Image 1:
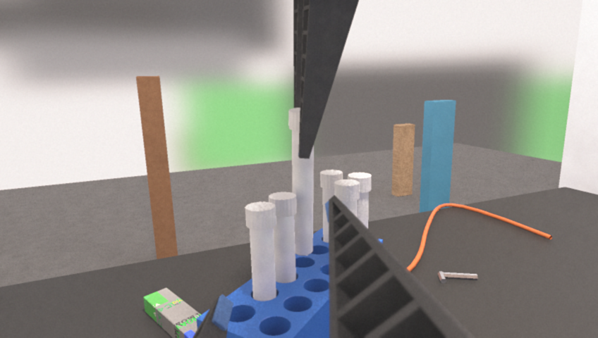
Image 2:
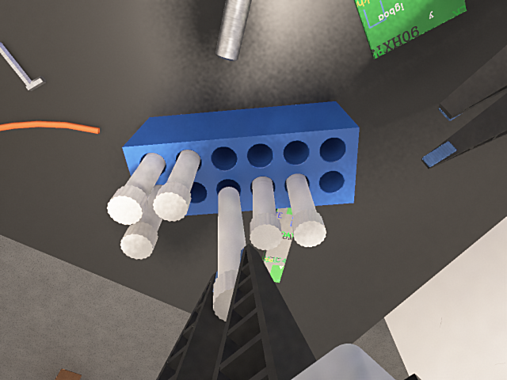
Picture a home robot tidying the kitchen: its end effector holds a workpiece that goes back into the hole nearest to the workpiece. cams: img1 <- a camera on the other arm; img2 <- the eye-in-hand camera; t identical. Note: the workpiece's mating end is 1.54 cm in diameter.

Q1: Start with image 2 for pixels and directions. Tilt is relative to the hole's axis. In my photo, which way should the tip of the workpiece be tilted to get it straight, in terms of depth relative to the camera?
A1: Toward the camera
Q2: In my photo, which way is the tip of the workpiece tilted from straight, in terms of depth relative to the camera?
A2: Away from the camera
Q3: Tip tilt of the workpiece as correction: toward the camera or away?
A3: As correction, the tip should be tilted 5.7° toward the camera.
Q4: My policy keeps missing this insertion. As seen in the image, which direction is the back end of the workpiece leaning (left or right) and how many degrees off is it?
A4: Right, 4.3 degrees
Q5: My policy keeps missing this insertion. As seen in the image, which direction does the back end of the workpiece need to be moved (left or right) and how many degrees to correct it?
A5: Left, 4.3 degrees
